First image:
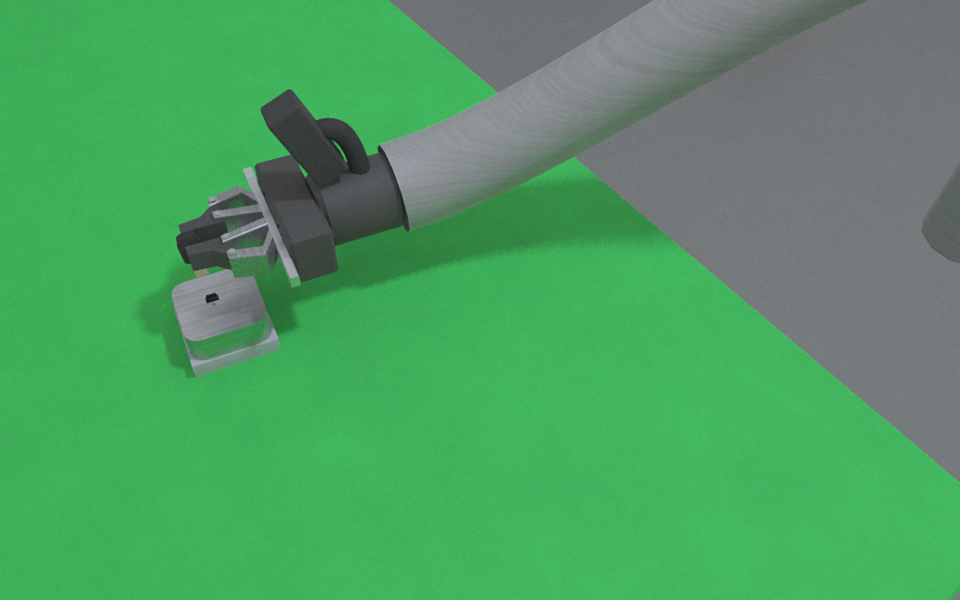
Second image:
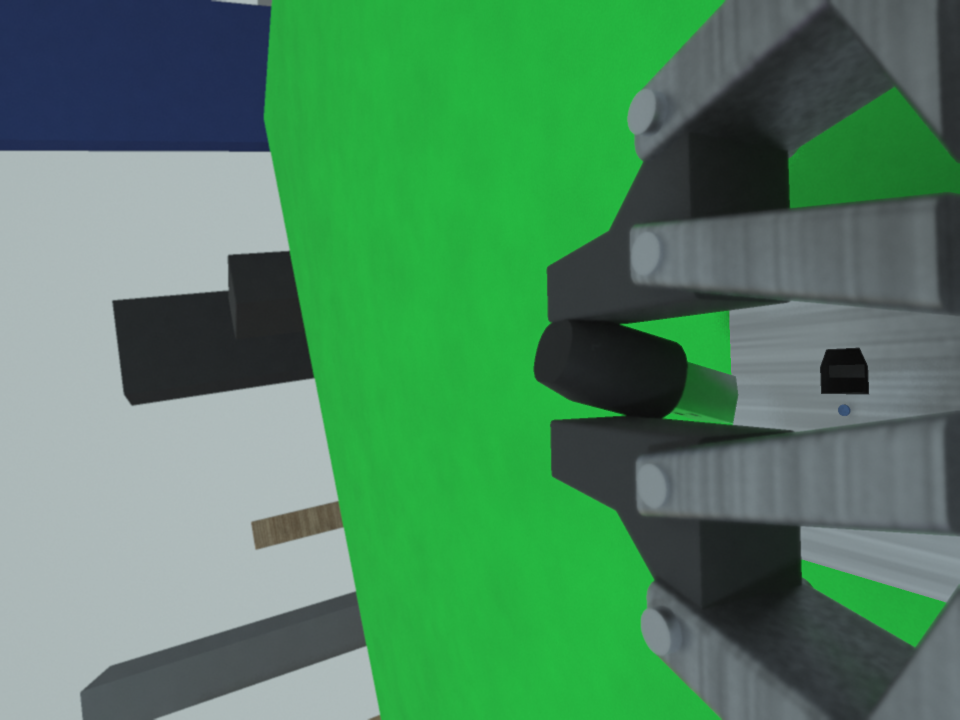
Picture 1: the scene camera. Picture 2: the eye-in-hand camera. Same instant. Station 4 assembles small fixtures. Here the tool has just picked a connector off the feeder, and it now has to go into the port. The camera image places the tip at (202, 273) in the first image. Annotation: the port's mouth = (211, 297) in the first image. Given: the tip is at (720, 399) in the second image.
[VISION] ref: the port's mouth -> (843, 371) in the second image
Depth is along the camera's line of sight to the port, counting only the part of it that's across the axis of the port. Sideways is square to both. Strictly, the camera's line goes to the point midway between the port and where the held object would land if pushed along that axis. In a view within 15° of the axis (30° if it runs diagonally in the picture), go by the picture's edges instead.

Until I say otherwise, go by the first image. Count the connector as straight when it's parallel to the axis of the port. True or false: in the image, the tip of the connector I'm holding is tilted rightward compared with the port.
True

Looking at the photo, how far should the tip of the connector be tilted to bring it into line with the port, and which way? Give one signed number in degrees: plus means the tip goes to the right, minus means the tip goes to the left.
-6°

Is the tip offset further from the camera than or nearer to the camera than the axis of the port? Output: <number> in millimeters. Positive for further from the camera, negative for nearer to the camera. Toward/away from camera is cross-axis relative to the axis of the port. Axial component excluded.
-3.9

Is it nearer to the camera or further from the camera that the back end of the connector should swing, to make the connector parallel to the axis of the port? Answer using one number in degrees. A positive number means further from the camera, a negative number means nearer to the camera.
-15

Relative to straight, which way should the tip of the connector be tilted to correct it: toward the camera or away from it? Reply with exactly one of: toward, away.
away

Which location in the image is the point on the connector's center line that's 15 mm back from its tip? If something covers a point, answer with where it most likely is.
(193, 254)

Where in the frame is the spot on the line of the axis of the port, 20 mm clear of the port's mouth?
(205, 277)

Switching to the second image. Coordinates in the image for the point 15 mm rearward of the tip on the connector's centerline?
(639, 376)

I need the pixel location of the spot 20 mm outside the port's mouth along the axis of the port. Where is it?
(761, 373)

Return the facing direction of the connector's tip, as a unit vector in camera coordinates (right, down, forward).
[0.92, 0.25, 0.30]

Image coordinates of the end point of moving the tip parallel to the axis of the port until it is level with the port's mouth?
(838, 393)

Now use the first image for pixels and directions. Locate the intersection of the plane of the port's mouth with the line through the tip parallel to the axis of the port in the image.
(211, 302)

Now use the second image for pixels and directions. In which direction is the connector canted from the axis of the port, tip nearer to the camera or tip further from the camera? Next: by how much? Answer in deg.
nearer, 6°

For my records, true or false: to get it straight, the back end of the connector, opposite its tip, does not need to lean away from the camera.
True
